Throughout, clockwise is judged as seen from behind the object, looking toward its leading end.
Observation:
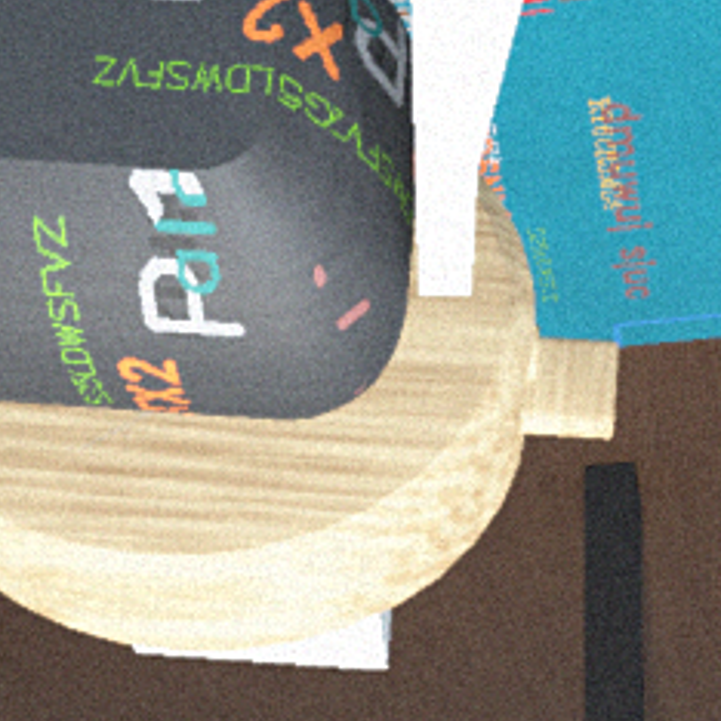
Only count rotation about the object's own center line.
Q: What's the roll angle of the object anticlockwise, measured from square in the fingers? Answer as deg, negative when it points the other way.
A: -5
